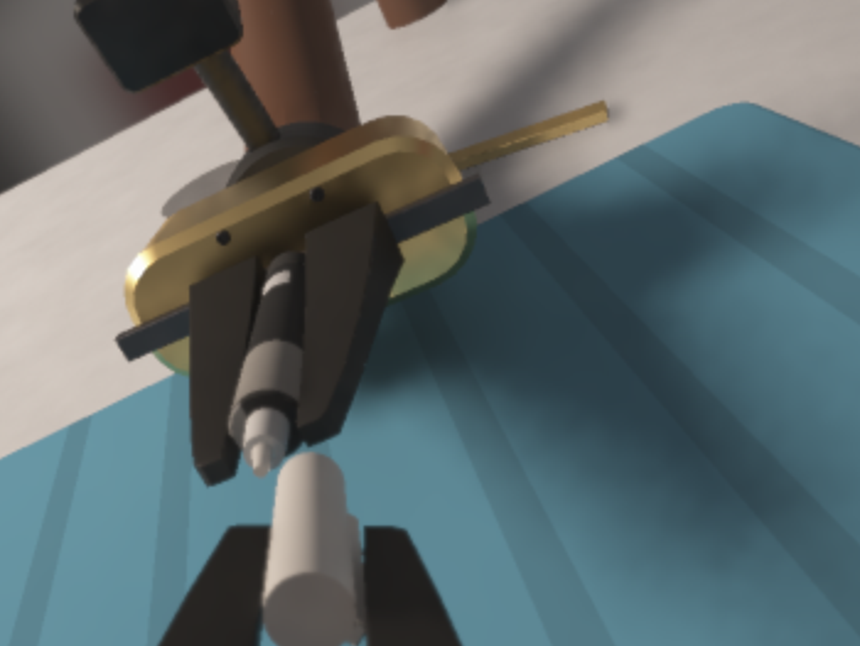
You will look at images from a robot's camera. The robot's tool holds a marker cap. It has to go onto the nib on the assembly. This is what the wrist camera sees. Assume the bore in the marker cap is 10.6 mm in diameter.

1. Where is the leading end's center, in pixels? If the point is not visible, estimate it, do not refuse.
(311, 483)

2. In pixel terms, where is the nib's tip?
(260, 471)

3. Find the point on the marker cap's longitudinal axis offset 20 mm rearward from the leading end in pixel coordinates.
(310, 528)

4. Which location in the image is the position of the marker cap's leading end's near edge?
(315, 452)

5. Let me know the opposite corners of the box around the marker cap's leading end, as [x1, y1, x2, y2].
[277, 452, 344, 515]

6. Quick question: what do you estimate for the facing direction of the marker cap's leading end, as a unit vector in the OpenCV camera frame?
[-0.02, -0.21, 0.98]

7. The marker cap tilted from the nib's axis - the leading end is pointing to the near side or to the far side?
far side

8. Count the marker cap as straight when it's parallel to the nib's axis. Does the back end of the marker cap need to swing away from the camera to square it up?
Yes

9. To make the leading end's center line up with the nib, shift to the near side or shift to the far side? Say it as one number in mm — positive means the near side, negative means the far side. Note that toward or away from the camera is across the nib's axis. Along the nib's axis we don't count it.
0.6

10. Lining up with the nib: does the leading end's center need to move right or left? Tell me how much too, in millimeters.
10.0 mm left

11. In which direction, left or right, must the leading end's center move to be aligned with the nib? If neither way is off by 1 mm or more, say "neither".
left

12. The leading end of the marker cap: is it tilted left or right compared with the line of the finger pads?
left

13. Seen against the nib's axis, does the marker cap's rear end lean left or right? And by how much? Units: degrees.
1 deg right
